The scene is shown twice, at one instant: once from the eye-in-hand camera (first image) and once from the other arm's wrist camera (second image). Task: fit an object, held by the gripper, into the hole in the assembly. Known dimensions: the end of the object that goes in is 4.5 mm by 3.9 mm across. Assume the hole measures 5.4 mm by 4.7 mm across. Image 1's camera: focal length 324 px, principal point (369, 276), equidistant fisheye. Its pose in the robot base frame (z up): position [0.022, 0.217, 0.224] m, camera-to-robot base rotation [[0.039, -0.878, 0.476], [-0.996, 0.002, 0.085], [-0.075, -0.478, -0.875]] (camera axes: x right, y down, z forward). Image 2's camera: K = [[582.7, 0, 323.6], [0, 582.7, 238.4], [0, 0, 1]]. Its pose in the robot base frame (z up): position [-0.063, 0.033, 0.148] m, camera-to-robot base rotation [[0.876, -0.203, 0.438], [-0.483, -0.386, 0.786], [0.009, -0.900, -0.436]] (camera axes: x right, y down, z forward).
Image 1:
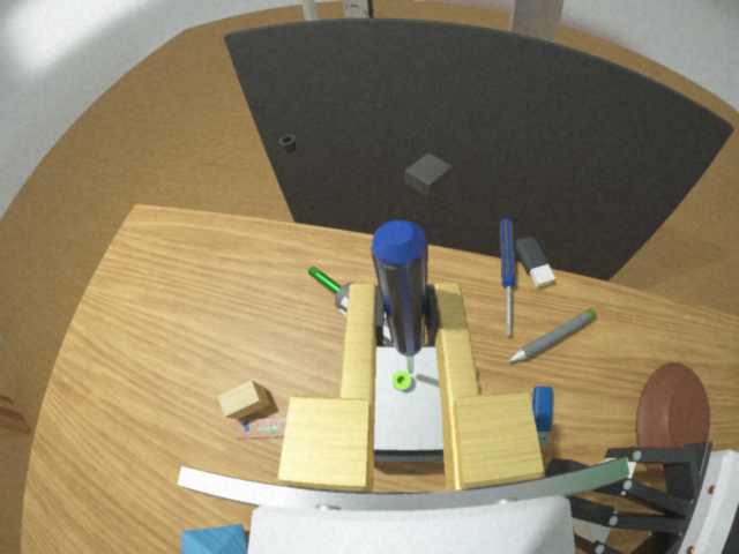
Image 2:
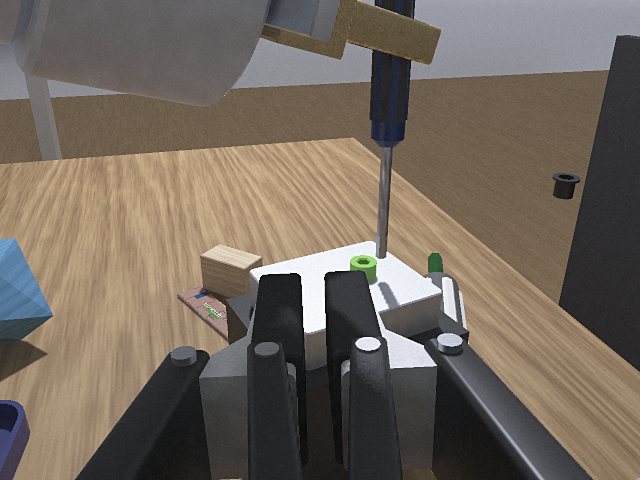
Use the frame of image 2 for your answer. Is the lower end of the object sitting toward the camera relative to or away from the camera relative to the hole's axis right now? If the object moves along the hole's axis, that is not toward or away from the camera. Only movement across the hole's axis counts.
Toward
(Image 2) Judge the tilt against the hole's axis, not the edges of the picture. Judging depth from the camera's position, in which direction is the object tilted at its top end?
Away from the camera's position
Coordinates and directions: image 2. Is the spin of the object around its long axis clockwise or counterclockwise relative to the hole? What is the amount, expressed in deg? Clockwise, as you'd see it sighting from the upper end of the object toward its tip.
Can't tell exactly from this view: probably between 21° clockwise and 15° counterclockwise. A closer look or another angle would help.
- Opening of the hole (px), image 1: (401, 379)
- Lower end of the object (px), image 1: (410, 370)
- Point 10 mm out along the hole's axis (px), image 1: (401, 376)
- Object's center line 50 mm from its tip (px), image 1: (408, 342)
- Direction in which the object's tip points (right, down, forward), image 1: [0.14, 0.51, 0.85]
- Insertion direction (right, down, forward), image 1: [0.08, 0.48, 0.88]
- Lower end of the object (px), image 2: (380, 257)
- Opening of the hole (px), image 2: (363, 261)
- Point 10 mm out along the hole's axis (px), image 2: (364, 239)
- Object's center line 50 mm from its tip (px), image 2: (387, 137)
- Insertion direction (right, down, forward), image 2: [-0.01, 0.90, 0.44]
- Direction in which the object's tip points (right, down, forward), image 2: [-0.01, 0.93, 0.37]
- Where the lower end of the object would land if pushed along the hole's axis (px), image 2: (380, 264)
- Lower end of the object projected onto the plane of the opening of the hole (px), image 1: (410, 371)
